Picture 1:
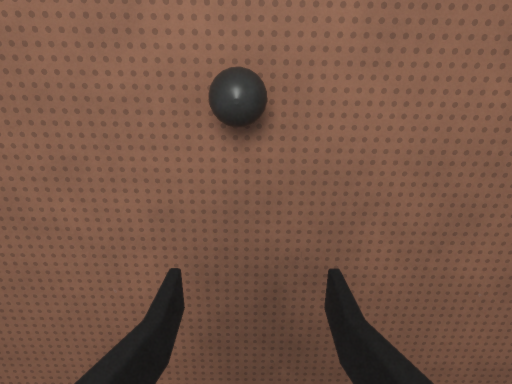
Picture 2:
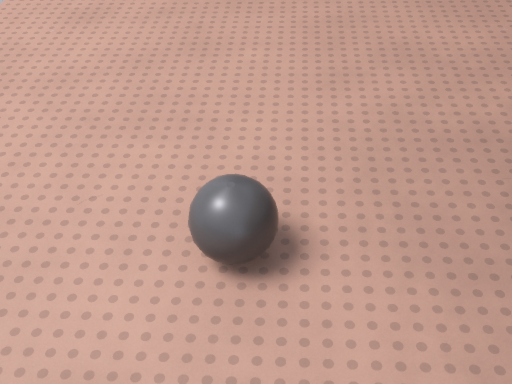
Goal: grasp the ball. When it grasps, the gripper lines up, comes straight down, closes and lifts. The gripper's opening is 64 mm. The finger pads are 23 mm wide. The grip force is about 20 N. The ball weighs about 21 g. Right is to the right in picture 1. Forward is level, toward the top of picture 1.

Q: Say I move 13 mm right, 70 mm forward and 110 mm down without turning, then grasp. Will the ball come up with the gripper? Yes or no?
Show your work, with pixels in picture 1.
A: Open fingertips: (226, 99) and (320, 100)
Their height above the table: 24 mm
Way in: a finger hits the ball at (224, 99).
Answer: No

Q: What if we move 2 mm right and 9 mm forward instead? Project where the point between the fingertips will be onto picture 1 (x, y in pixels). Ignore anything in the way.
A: (258, 272)

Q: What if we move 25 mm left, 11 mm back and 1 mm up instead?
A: (200, 311)

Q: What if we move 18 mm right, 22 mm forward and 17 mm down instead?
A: (293, 228)
